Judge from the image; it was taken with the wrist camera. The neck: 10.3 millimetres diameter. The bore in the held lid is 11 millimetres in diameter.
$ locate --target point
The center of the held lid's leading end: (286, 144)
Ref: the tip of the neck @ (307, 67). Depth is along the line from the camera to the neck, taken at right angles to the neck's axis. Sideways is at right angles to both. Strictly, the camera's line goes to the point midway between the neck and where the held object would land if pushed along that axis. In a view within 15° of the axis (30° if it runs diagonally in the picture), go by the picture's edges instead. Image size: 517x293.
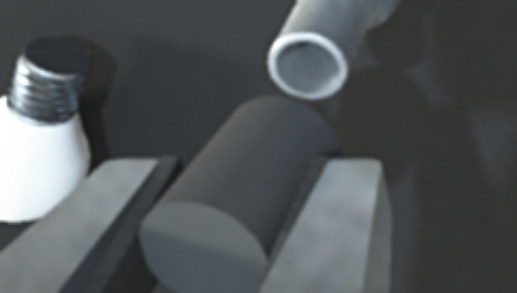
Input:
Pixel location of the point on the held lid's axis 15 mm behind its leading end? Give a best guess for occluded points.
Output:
(232, 216)

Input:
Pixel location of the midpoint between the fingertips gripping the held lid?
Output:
(255, 180)

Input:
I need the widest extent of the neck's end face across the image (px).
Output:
79

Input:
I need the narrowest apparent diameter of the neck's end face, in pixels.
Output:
64

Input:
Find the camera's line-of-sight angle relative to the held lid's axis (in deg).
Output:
45

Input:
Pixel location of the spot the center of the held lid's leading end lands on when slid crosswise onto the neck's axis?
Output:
(299, 84)

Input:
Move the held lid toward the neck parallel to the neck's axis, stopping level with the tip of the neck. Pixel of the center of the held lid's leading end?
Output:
(294, 126)

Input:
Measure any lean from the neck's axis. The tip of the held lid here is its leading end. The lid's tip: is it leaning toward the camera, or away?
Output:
toward

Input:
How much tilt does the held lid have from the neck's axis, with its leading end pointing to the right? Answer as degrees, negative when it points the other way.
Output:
9

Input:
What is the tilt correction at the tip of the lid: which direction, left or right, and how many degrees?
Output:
Left, 9°

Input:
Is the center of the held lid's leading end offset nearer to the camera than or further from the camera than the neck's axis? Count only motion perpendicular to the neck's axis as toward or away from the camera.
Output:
further

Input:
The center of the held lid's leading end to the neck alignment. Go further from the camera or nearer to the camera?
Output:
nearer
